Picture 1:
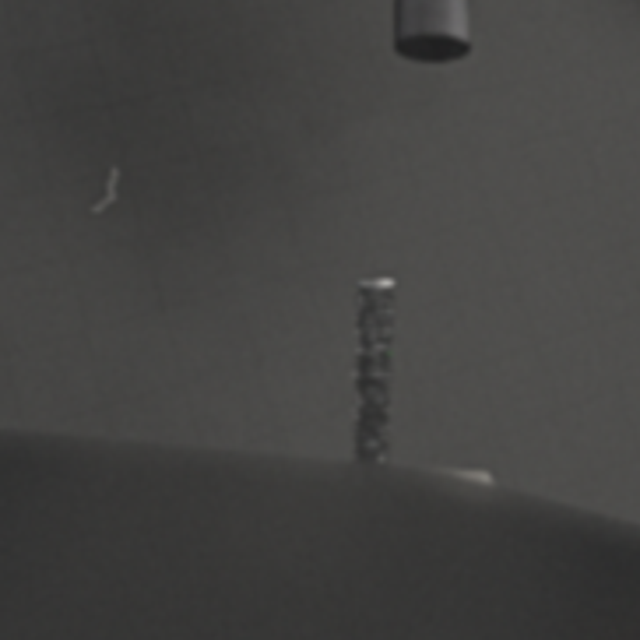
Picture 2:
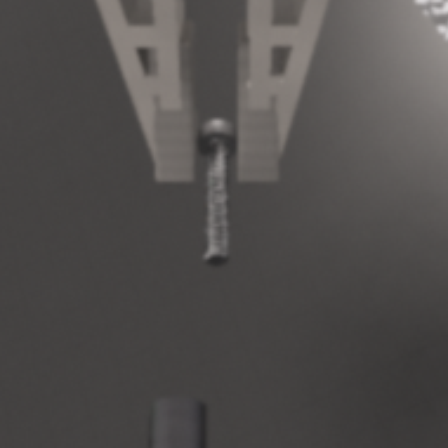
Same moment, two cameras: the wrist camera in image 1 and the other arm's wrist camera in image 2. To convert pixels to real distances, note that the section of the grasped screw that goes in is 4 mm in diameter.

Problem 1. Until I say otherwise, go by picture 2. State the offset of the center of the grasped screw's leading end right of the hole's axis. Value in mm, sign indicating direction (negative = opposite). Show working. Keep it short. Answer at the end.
Tip at [216, 260], hole at [178, 407]
Gap along the axis ≈ 24.4 mm
Pushed straight in, it lands at [215, 406]
Its miss has a component of 36.6 px right
Scale that way ≈ 6.94 px/mm
Offset = 36.6 / 6.94 = 5.3 mm
Answer: +5.3

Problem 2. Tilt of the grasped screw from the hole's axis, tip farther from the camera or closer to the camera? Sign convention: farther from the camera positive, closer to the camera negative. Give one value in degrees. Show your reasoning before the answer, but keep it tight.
Tip at [216, 260]
20 mm back along its center line: [217, 166]
If it were straight, that would be at [216, 162]
The difference has a component of 4.5 px farther from the camera
At about 3.44 px/mm, that's 4.5 / 3.44 = 1.3 mm
Its back end leans asin(1.3 / 20) = 4° that way, so its tip points closer to the camera
Answer: -4

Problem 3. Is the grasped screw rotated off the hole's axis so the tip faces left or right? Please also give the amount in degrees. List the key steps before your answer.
Tip at [216, 260]
20 mm back along its center line: [217, 166]
If it were straight, that would be at [216, 162]
The difference has a component of 1.0 px right
At about 5.65 px/mm, that's 1.0 / 5.65 = 0.2 mm
Its back end leans asin(0.2 / 20) = 1° that way, so its tip points left
Answer: 1° left
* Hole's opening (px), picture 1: [432, 48]
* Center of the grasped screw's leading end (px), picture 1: [375, 282]
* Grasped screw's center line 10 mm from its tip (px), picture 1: [373, 390]
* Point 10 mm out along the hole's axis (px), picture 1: [431, 139]
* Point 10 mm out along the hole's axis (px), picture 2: [180, 343]
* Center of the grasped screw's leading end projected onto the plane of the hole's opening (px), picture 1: [381, 48]
